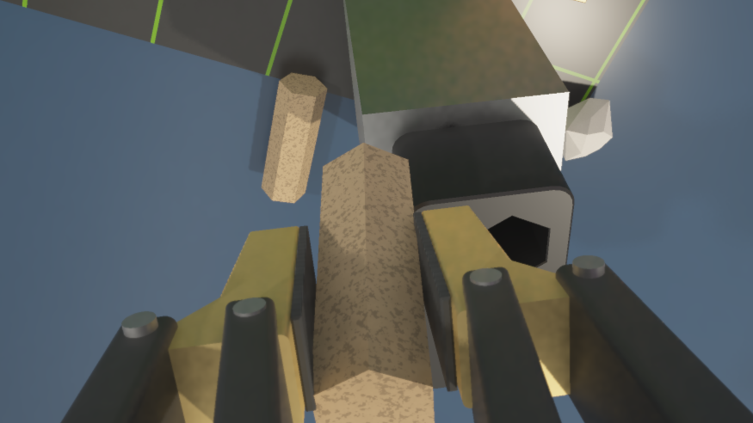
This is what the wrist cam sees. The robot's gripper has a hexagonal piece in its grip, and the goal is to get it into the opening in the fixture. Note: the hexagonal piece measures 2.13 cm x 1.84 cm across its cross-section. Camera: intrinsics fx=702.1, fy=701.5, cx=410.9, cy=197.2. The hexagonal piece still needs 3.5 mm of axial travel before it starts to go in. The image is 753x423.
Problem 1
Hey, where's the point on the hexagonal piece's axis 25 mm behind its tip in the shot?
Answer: (370, 260)
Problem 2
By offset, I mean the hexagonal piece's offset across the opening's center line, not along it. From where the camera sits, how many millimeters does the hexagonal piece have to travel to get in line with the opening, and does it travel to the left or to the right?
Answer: 28.3 mm, to the right
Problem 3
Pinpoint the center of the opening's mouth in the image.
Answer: (510, 250)
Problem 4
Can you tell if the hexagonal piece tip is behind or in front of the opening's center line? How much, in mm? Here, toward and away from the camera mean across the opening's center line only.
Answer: 34.9 mm in front
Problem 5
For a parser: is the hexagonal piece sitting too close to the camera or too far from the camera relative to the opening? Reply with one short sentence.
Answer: It is too close to the camera.
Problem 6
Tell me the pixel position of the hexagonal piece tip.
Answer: (367, 182)
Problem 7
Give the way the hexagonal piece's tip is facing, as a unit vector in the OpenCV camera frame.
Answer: [-0.07, -0.62, 0.78]
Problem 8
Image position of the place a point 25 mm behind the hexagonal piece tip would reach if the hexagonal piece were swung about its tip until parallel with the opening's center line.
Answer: (378, 259)
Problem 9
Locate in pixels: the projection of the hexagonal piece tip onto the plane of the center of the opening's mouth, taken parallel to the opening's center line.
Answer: (366, 173)
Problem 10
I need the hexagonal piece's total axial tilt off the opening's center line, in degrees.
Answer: 3.8
